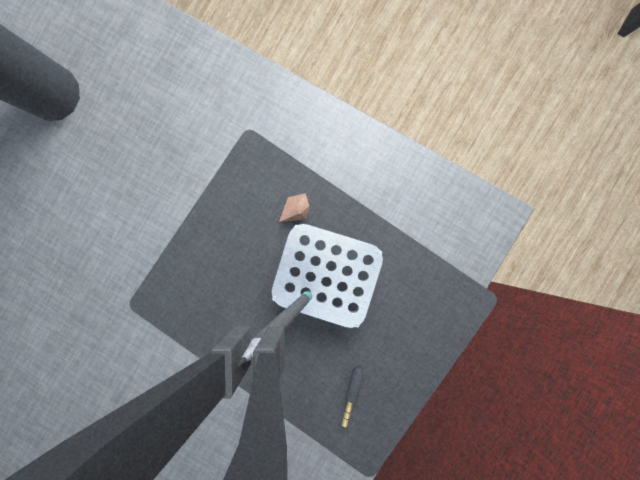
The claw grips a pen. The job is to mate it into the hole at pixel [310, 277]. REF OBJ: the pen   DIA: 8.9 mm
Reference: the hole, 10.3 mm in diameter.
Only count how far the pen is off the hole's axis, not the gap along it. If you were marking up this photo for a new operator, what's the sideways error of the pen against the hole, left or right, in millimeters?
Left, 2 mm
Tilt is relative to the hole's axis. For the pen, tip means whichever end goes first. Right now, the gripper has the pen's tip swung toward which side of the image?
Right
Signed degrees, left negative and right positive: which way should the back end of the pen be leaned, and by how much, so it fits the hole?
+8.3°
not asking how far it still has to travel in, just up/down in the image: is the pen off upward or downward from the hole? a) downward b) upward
a
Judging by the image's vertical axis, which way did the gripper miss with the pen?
Down
